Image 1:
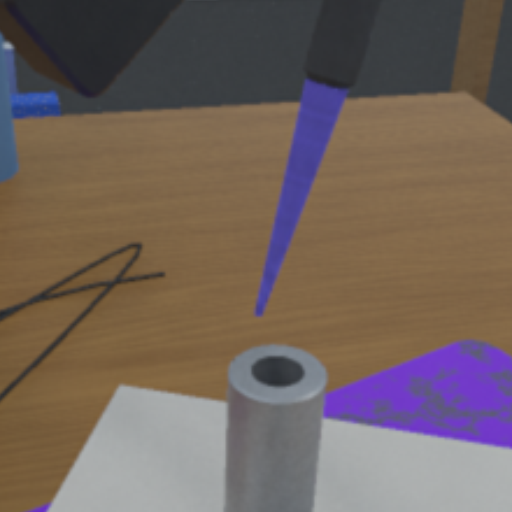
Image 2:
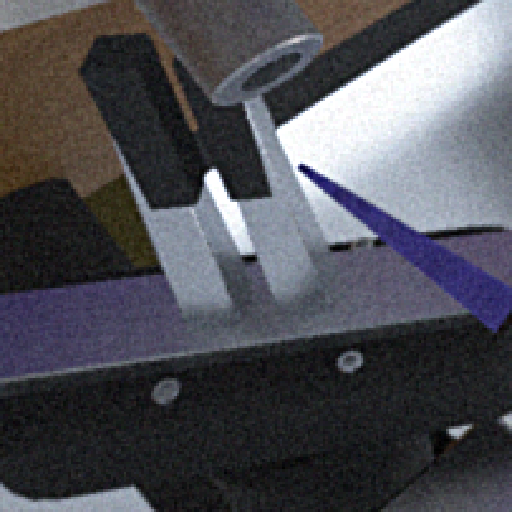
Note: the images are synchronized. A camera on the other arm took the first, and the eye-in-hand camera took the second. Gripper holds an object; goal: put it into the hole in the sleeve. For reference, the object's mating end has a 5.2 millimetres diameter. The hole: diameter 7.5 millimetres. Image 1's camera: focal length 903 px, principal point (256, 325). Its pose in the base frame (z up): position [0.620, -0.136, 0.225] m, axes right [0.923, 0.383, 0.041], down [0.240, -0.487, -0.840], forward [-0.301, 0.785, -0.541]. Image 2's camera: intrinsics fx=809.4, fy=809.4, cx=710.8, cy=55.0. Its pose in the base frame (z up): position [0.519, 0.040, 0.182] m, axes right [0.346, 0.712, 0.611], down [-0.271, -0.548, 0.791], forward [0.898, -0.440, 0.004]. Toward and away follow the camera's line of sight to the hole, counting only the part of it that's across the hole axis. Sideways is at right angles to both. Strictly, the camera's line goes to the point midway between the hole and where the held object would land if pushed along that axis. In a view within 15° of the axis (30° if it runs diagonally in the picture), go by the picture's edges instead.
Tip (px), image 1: (258, 314)
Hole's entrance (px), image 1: (277, 371)
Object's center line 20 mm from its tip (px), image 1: (302, 167)
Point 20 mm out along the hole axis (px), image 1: (286, 242)
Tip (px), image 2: (298, 165)
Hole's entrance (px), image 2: (271, 72)
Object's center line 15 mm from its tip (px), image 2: (403, 239)
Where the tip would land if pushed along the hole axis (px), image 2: (243, 93)
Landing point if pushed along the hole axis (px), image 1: (254, 381)
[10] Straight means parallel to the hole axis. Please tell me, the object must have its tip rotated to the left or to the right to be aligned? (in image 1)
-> To the right.
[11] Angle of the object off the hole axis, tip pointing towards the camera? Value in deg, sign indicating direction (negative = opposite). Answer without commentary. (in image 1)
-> +11
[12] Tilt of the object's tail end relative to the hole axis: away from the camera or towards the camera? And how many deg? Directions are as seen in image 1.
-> 11 degrees away
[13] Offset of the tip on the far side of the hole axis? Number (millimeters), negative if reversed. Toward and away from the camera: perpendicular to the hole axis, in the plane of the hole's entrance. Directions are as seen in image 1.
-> -2.7
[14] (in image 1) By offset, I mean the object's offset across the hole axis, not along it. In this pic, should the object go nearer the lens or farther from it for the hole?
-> Farther
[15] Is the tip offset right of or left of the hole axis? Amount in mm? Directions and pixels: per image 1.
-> 3.1 mm left
